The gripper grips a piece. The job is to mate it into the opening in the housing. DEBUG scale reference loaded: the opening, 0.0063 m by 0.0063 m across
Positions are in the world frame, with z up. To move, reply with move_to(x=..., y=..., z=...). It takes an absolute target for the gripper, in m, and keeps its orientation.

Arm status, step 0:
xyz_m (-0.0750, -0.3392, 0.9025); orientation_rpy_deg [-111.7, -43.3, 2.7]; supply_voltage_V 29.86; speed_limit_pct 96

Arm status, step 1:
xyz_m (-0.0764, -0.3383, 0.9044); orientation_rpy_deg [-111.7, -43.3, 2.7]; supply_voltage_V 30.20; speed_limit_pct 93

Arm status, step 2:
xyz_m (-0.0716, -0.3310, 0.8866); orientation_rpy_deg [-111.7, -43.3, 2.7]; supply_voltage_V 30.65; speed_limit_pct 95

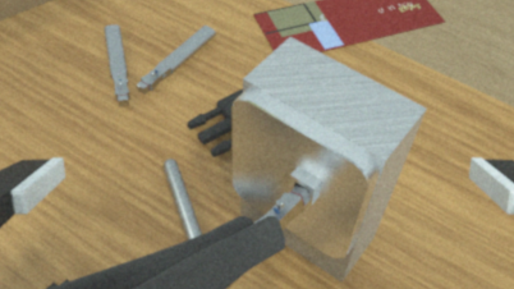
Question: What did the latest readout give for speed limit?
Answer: 95%

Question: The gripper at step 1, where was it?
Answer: (-0.0764, -0.3383, 0.9044)
